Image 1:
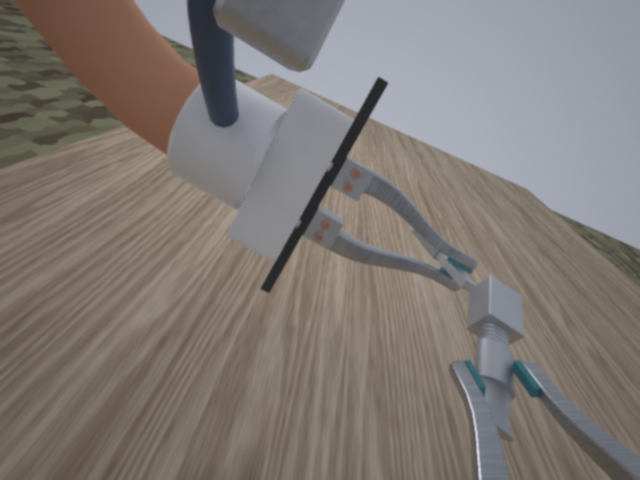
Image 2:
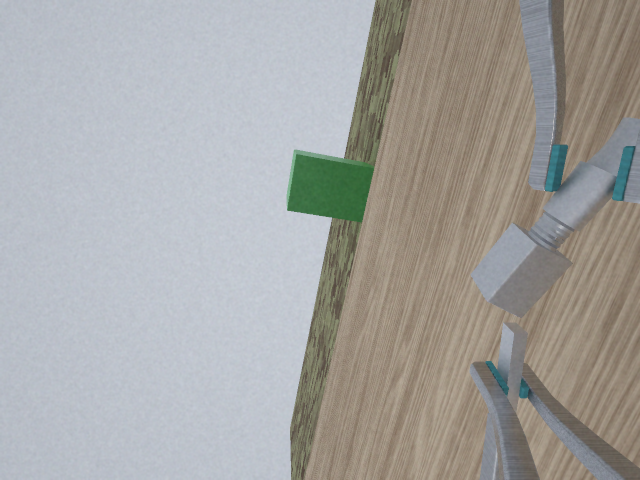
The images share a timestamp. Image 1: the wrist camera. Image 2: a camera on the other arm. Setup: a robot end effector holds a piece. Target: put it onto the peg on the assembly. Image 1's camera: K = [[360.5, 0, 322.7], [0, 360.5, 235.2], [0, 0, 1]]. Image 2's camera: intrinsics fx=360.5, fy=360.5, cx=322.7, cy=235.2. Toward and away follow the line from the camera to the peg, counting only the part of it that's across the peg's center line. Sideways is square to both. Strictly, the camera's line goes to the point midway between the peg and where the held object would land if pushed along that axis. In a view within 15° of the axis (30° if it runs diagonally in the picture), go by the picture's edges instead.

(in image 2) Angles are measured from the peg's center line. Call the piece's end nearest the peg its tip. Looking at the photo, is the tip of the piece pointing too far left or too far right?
It's pointing too far left.

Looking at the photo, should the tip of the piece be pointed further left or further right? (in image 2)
It should be pointed further right.

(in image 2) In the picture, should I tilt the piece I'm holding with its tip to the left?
No

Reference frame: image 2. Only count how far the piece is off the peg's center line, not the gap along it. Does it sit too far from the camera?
Yes.

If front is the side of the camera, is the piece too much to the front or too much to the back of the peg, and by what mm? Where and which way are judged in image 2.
Too much to the back, 2.7 mm.

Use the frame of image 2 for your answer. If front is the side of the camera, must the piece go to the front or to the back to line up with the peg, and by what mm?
To the front, 2.7 mm.

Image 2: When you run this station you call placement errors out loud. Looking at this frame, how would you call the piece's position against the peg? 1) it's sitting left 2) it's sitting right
1
